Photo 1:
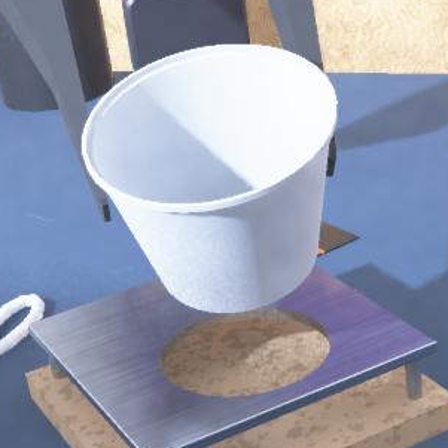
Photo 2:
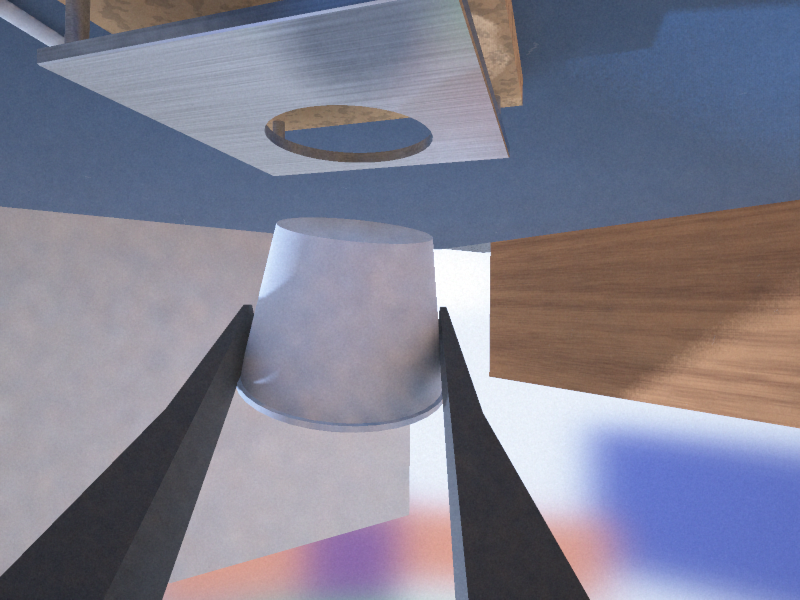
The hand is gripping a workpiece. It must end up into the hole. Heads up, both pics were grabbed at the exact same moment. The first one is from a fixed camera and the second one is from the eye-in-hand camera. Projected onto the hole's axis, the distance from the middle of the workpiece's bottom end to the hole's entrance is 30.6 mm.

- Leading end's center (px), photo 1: (238, 255)
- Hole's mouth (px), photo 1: (244, 349)
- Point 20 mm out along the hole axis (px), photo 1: (236, 294)
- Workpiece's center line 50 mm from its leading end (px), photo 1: (208, 124)
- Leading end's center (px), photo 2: (356, 229)
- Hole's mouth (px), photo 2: (350, 138)
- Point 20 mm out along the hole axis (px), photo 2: (349, 199)
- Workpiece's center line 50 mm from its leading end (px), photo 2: (344, 373)
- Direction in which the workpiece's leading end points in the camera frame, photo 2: [0.11, -0.96, -0.27]
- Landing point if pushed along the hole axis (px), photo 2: (357, 133)
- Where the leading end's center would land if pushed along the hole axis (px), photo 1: (250, 340)
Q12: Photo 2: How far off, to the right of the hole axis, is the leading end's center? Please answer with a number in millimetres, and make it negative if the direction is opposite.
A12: 2.3
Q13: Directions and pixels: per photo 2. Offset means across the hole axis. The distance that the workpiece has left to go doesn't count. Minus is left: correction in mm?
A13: -2.3 mm
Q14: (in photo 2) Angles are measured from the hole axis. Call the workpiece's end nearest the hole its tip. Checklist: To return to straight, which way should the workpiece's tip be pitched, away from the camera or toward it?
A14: The tip should be pitched 16.8° away from the camera.
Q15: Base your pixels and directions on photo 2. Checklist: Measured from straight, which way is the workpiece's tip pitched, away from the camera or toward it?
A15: The tip is pitched 16.8° toward the camera.
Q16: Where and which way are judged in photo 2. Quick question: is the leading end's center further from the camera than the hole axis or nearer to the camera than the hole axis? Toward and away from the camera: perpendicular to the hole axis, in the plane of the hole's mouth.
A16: Nearer
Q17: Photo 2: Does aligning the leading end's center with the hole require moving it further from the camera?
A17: Yes
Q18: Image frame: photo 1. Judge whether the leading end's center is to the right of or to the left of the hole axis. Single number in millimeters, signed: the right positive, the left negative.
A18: 2.2
